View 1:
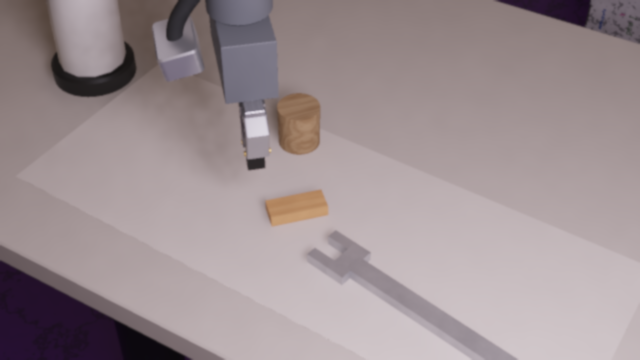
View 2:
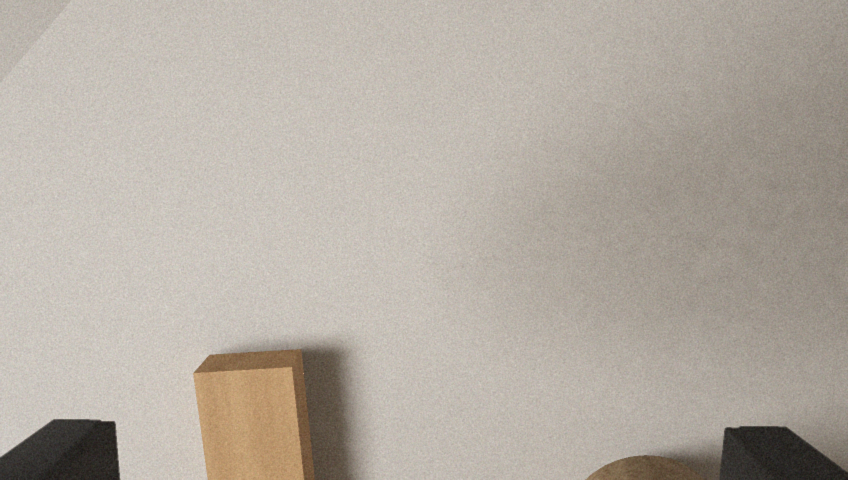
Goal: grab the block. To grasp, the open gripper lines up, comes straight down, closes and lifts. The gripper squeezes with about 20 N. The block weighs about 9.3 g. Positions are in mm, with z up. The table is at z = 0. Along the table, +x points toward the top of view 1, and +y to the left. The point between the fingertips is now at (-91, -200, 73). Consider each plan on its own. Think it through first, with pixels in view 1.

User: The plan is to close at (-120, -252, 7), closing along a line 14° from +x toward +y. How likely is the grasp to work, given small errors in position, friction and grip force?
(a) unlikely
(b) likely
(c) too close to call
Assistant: Open fingertips: (294, 174) and (315, 237)
Their height above the table: 7 mm
Way in: clear.
The fingers overlap it by 5 mm from their tips.
Width at the pads: 23 mm
Once gripped, the pads press on it head-on.
Weight: about 9.3 g
Center of mass: (296, 207), 8 mm horizontally from the middle of where it's gripped
The pads can hold that.
Answer: b

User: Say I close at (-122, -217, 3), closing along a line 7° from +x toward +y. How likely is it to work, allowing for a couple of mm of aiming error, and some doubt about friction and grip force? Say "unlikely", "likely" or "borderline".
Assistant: Open fingertips: (264, 178) and (271, 242)
Their height above the table: 3 mm
Way in: clear.
The fingers overlap it by 10 mm from their tips.
Width at the pads: 23 mm
Once gripped, the pads press on it head-on.
Weight: about 9.3 g
Center of mass: (296, 207), 25 mm horizontally from the middle of where it's gripped
The pads can hold that.
Answer: likely

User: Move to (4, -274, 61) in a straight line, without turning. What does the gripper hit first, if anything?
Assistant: Path of the gripper's tip: (247, 131) to (328, 78)
Height above the table: 73 mm to 61 mm
Nothing is in the way.
Answer: Nothing

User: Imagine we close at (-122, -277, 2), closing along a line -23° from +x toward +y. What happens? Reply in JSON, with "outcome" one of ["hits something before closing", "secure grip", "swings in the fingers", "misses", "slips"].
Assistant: Open fingertips: (313, 241) and (348, 181)
Their height above the table: 2 mm
Way in: clear.
The fingers overlap it by 10 mm from their tips.
They meet a corner or a slope.
That's too steep for friction to hold.
Answer: {"outcome": "slips"}

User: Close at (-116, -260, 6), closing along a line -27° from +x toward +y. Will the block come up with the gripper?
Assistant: Open fingertips: (291, 232) and (333, 174)
Their height above the table: 6 mm
Way in: clear.
The fingers overlap it by 6 mm from their tips.
Width at the pads: 37 mm
Once gripped, the pads press on it about 5° from head-on.
Weight: about 9.3 g
Center of mass: (296, 207), 13 mm horizontally from the middle of where it's gripped
The pads can hold that.
Answer: Yes

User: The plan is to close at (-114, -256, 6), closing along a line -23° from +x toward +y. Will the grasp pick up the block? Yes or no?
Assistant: Open fingertips: (290, 231) and (326, 173)
Their height above the table: 6 mm
Way in: clear.
The fingers overlap it by 7 mm from their tips.
Width at the pads: 39 mm
Once gripped, the pads press on it head-on.
Weight: about 9.3 g
Center of mass: (296, 207), 9 mm horizontally from the middle of where it's gripped
The pads can hold that.
Answer: Yes
